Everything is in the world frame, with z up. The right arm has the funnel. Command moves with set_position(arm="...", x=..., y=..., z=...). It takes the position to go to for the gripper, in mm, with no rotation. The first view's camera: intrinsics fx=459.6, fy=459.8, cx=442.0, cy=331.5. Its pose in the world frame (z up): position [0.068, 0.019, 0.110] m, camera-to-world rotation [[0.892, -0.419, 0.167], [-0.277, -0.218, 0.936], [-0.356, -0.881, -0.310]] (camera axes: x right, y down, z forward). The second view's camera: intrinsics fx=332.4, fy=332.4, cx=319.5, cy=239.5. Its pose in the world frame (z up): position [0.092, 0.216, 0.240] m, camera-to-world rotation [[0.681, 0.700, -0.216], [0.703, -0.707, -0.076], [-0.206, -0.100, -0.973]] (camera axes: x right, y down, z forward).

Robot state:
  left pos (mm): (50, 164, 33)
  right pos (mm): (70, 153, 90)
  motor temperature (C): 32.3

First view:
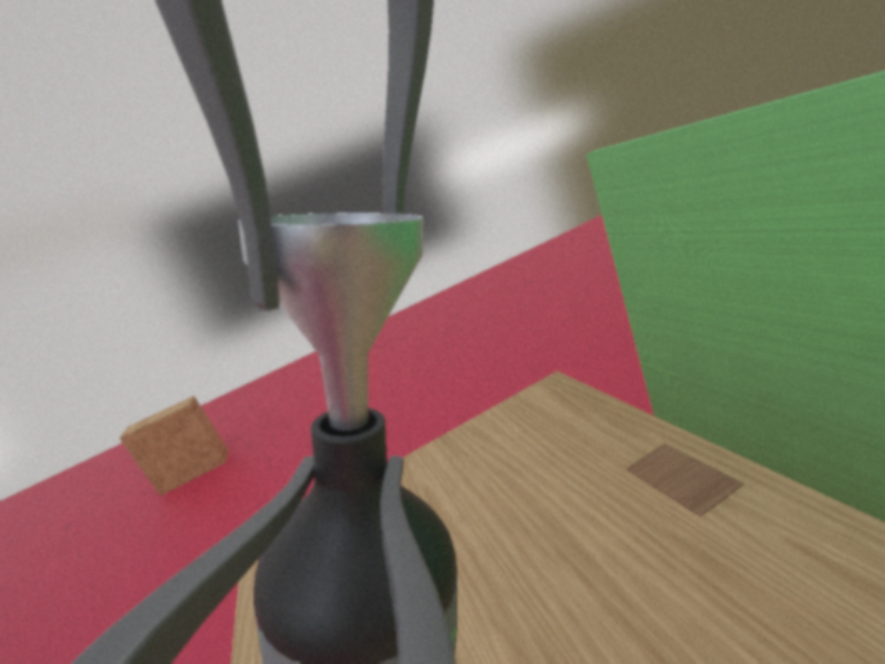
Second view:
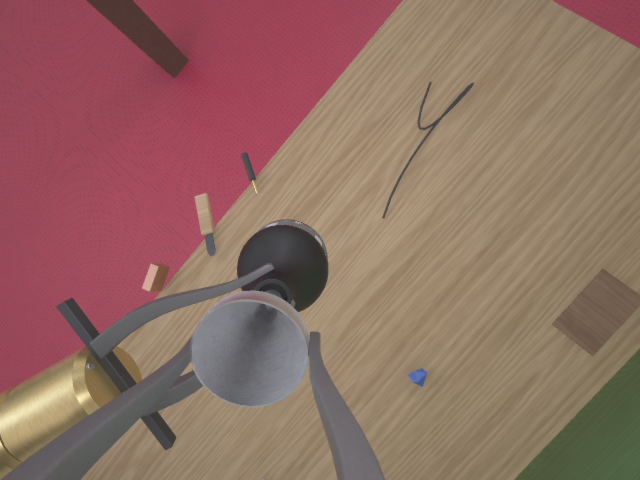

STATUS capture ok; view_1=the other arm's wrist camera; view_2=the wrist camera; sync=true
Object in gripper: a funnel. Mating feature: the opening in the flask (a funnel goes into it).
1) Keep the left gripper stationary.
set_position(arm="left", x=50, y=164, z=33)
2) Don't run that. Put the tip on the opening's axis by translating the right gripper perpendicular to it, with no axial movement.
set_position(arm="right", x=70, y=153, z=90)
